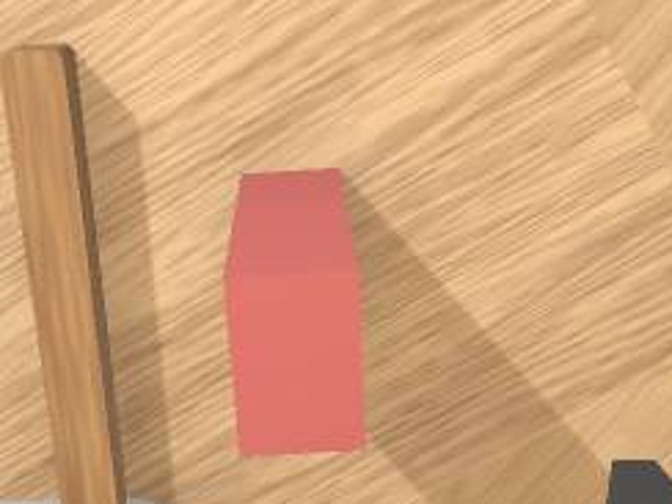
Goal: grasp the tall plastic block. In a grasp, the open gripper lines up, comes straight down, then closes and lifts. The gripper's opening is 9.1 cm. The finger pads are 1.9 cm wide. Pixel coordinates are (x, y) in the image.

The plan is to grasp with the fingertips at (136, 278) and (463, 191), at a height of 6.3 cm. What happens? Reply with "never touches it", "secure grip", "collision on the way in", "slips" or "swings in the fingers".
secure grip
